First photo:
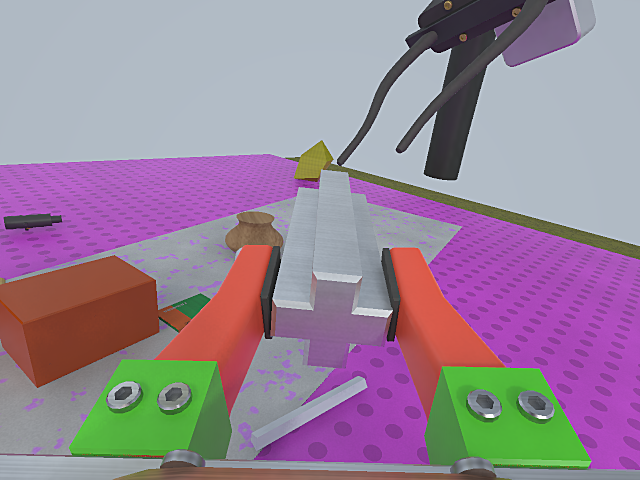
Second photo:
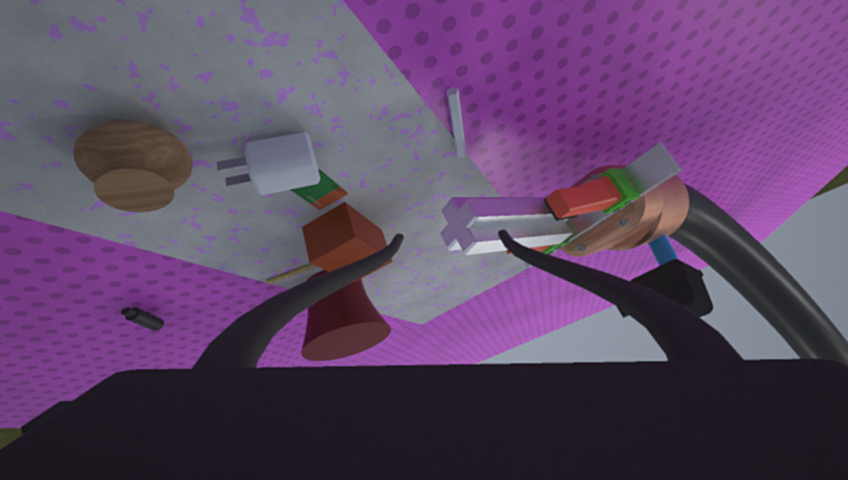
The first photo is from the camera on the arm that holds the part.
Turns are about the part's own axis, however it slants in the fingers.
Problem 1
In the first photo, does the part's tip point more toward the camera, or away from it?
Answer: away
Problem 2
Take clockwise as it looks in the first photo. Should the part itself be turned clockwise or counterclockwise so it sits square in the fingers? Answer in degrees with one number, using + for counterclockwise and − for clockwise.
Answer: 5.8
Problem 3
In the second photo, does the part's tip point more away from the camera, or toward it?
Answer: toward
